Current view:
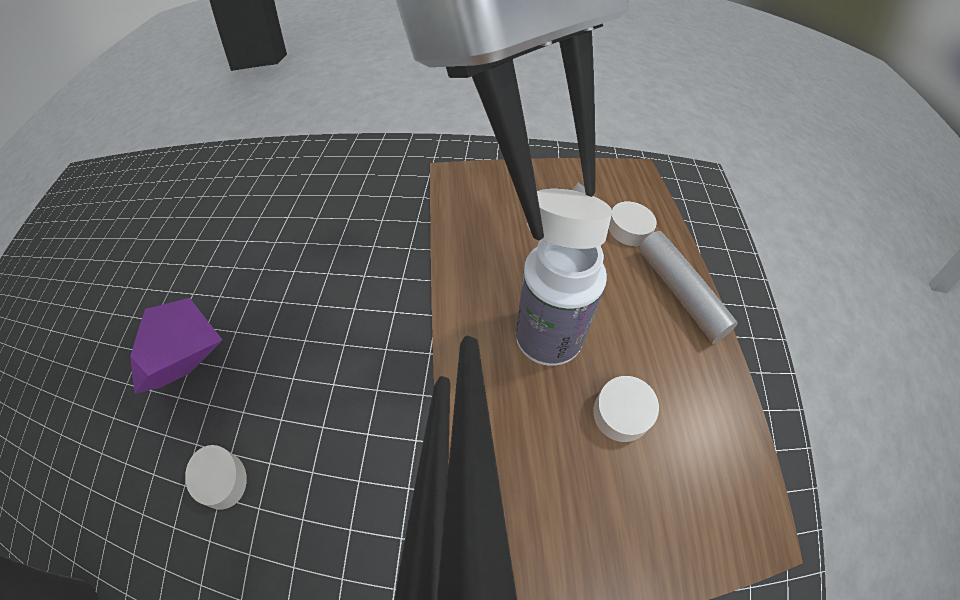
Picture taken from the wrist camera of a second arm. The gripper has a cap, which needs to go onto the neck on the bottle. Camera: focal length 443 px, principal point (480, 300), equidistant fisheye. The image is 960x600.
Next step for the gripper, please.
Tilt the cap's back end 21.1° towards the camera, pivoting on its lower end. Move the cap 5.2 mm right and 5.5 mm away from the camera. Then guide it straight on.
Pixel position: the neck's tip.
(570, 250)
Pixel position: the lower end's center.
(566, 230)
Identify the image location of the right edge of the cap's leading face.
(605, 238)
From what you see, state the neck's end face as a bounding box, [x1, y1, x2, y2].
[538, 227, 602, 276]
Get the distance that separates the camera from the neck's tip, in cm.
28.5 cm
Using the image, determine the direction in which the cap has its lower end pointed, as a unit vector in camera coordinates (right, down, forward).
[-0.08, 0.83, 0.56]
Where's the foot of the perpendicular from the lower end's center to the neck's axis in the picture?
(576, 226)
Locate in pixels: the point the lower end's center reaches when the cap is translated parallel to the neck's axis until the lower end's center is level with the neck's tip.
(561, 255)
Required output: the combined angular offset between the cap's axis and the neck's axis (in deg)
21.2°
